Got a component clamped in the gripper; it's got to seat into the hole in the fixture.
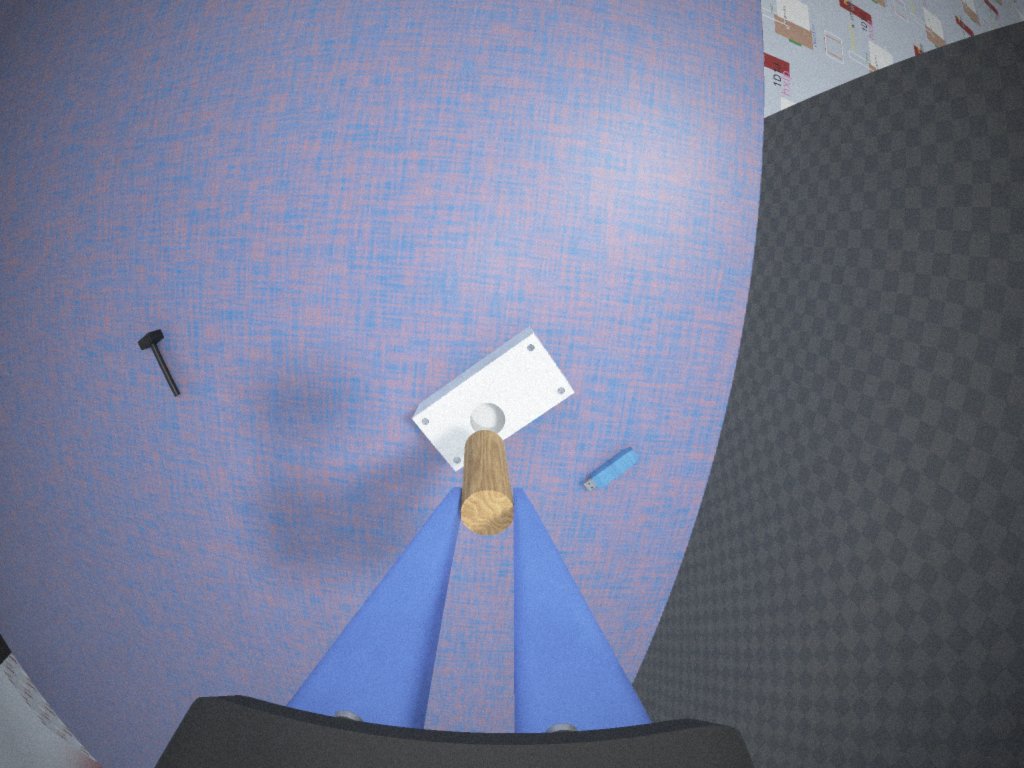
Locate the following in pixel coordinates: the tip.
(484, 448)
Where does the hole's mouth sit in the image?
(487, 419)
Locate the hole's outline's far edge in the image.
(486, 436)
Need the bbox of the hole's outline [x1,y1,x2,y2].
[469, 402, 505, 436]
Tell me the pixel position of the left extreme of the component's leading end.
(464, 447)
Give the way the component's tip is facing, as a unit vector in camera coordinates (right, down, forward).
[-0.07, -0.26, 0.96]
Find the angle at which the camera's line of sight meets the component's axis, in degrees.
23
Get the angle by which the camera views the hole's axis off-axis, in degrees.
20
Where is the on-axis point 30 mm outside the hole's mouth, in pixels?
(486, 440)
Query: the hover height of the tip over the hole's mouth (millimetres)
38.7
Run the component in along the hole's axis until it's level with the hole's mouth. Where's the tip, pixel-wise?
(486, 420)
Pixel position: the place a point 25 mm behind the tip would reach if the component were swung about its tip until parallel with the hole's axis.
(483, 472)
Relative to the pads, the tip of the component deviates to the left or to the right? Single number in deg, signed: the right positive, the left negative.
-4
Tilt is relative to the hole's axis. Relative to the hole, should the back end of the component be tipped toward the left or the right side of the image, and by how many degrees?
Toward the left side, 2 degrees
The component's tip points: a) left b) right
a
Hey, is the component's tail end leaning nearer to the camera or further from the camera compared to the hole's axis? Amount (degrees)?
0 degrees
